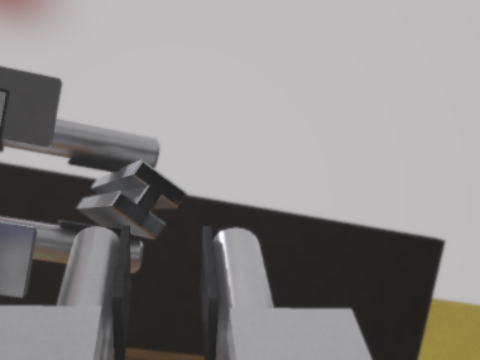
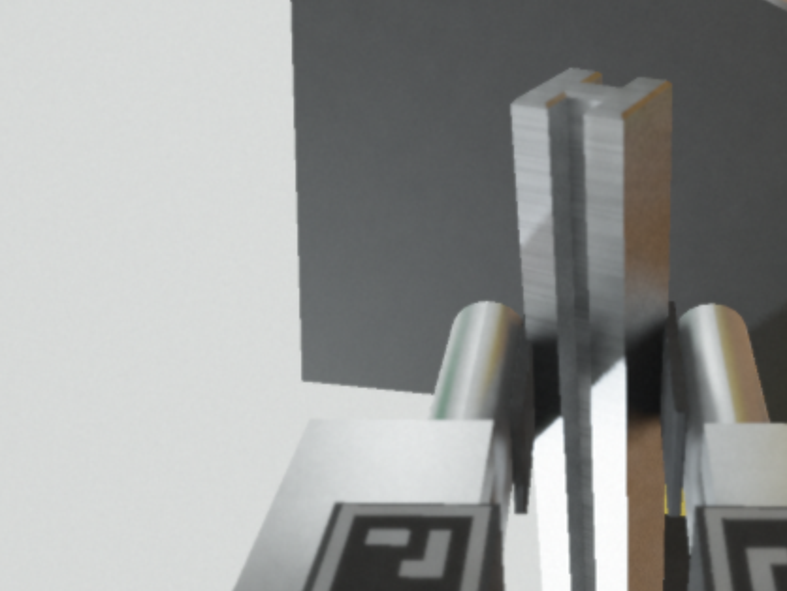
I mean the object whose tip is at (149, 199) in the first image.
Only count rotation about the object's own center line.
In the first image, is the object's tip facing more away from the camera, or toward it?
Toward

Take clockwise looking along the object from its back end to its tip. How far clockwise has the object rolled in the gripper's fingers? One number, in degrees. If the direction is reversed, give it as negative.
-26

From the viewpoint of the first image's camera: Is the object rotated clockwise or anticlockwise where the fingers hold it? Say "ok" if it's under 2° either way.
Clockwise

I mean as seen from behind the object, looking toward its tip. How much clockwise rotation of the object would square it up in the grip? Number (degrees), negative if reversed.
26
